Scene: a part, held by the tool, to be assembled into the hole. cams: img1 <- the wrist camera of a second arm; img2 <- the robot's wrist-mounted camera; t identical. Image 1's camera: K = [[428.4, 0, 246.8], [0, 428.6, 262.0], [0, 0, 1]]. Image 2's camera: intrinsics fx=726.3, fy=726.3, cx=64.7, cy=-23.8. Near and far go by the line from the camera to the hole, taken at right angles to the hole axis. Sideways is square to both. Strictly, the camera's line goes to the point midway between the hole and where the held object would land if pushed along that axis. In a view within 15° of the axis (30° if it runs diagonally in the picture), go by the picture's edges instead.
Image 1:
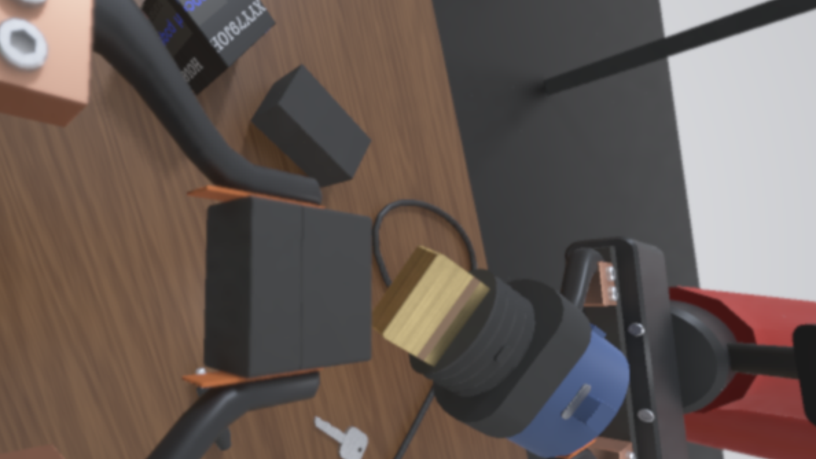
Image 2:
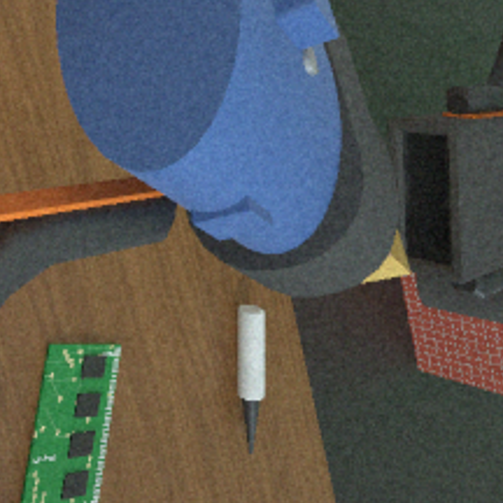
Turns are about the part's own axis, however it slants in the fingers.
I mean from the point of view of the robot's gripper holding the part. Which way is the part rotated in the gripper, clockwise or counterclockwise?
counterclockwise
